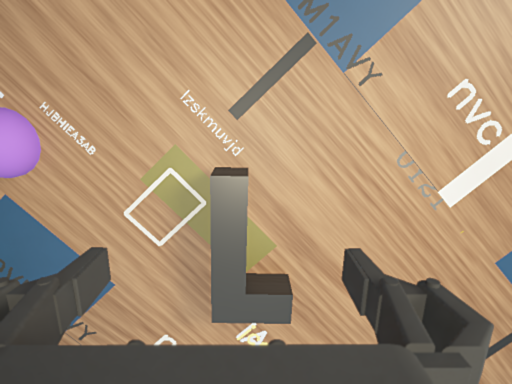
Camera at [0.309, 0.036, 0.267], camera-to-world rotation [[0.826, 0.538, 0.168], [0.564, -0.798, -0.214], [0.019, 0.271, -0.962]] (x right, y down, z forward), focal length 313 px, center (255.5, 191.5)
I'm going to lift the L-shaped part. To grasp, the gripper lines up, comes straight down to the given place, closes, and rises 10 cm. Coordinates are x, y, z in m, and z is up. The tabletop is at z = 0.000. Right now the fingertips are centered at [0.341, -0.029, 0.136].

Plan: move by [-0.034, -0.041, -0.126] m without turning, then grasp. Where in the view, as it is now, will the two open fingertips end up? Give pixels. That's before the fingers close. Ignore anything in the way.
[114, 206] and [240, 207]

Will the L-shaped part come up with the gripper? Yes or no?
No

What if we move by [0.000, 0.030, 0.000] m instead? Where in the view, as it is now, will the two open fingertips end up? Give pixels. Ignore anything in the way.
[141, 212] and [384, 213]

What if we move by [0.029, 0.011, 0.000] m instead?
[175, 277] and [403, 277]
